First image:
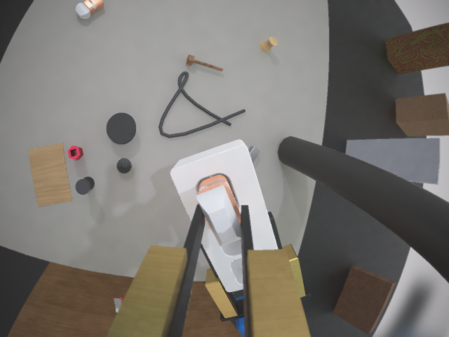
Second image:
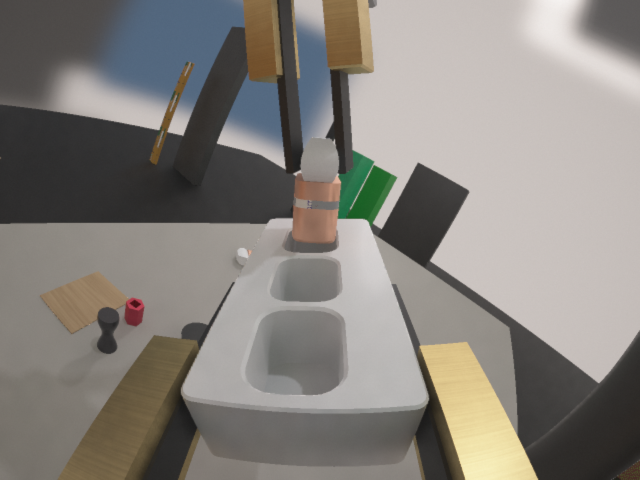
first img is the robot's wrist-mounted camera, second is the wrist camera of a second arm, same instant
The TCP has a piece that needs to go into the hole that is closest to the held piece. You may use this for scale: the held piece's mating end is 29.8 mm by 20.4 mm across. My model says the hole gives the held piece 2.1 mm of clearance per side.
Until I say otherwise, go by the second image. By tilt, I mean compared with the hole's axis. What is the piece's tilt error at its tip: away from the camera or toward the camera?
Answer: The tip is off by 2° toward the camera.
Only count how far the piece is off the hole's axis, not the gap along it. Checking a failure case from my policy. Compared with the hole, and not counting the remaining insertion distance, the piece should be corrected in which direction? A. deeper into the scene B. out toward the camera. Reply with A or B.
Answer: B
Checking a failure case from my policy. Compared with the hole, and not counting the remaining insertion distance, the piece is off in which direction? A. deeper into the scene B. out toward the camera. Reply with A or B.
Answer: A
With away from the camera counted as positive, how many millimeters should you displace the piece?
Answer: -2 mm
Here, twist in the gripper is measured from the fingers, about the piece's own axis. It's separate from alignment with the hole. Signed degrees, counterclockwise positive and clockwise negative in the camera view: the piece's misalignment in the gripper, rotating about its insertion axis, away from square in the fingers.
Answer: 22°
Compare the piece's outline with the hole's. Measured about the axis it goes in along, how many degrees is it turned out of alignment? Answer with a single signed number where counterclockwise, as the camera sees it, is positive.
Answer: +3 degrees
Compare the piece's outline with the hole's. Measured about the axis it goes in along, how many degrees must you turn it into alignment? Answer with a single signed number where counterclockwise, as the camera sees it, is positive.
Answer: -3 degrees
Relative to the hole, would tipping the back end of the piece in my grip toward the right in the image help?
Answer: No
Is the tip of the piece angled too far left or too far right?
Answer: Too far left
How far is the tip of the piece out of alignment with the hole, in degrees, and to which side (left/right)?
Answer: 5 degrees, left
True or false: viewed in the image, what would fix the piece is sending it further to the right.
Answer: False
